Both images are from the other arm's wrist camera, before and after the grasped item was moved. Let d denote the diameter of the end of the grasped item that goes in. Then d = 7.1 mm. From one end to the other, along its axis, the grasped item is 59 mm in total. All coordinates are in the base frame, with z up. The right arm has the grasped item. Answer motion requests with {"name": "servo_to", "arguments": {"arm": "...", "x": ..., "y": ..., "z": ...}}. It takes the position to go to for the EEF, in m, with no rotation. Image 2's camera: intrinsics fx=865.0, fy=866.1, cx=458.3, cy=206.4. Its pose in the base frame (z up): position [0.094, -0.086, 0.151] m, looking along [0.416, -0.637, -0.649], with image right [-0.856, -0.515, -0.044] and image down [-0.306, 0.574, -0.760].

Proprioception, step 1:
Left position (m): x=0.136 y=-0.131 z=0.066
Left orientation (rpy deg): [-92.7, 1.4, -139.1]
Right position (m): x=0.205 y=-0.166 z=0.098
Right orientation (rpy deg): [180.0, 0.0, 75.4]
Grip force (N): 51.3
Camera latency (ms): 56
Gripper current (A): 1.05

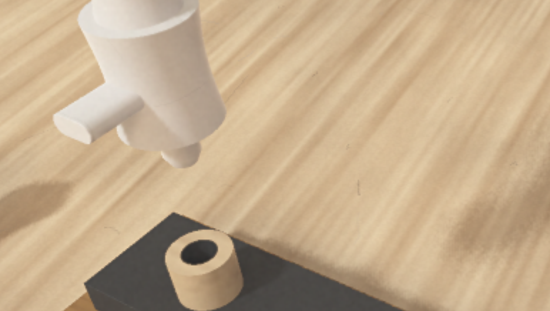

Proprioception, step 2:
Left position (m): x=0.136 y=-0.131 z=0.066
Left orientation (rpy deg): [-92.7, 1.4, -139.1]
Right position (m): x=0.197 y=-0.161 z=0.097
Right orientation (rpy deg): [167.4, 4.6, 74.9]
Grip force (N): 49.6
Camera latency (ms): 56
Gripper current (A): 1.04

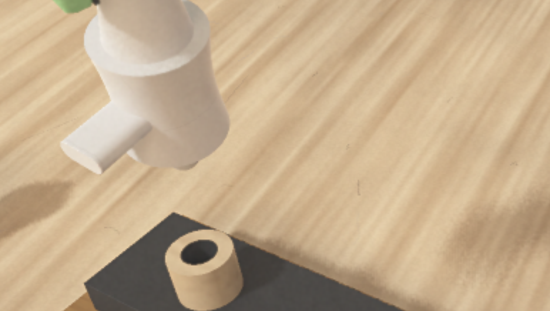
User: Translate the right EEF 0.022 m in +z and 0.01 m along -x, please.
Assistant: {"name": "servo_to", "arguments": {"arm": "right", "x": 0.187, "y": -0.161, "z": 0.119}}
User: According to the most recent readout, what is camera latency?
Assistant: 56 ms
